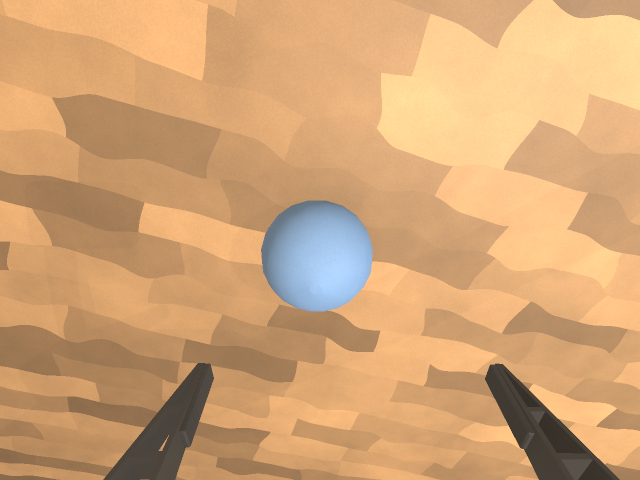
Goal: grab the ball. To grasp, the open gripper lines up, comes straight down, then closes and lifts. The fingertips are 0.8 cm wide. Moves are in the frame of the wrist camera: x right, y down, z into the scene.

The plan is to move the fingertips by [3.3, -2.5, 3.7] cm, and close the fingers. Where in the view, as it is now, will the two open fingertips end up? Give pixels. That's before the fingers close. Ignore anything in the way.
[304, 289] and [514, 289]

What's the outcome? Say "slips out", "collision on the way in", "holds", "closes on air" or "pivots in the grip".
collision on the way in
